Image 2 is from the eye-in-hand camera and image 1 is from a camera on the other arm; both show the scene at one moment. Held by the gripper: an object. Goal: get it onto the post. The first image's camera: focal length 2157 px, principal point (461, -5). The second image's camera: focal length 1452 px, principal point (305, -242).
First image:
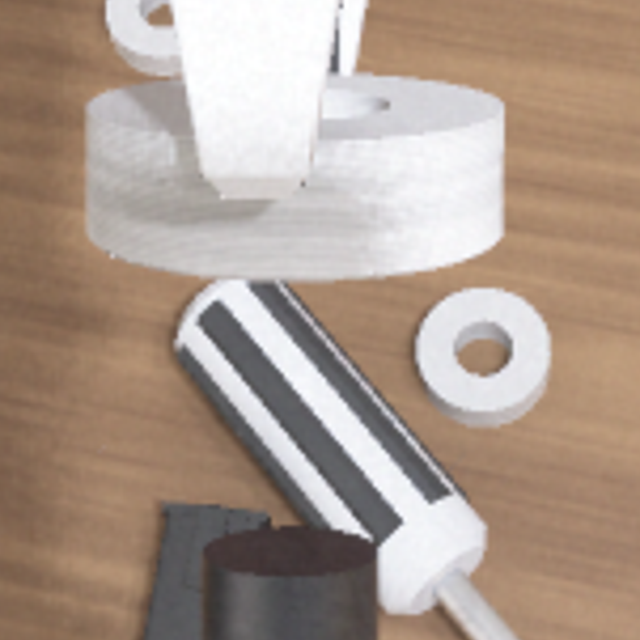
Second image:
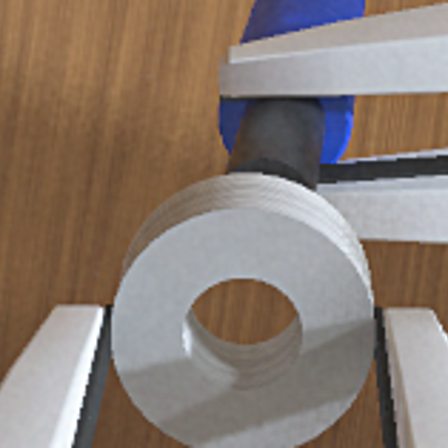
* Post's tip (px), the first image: (291, 550)
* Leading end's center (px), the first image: (296, 232)
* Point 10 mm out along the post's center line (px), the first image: (293, 399)
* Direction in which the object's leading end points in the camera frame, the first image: [-0.01, 0.99, 0.12]
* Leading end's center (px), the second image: (245, 291)
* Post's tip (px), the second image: (265, 204)
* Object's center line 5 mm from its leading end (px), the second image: (244, 316)
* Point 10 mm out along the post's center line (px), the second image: (256, 243)
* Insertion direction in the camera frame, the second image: [0.07, -0.15, 0.99]
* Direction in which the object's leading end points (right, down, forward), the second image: [-0.01, -0.15, 0.99]
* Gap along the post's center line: 21.0 mm
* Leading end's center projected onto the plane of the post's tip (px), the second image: (265, 203)
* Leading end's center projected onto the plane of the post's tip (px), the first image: (292, 550)
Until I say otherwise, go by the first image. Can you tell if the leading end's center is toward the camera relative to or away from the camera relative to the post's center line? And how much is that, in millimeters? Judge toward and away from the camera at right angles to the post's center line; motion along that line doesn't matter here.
0.0 mm
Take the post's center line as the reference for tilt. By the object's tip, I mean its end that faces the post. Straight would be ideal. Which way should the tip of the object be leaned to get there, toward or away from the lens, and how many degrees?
Toward the lens, 5°
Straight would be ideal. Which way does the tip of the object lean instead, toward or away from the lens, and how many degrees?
Away from the lens, 5°
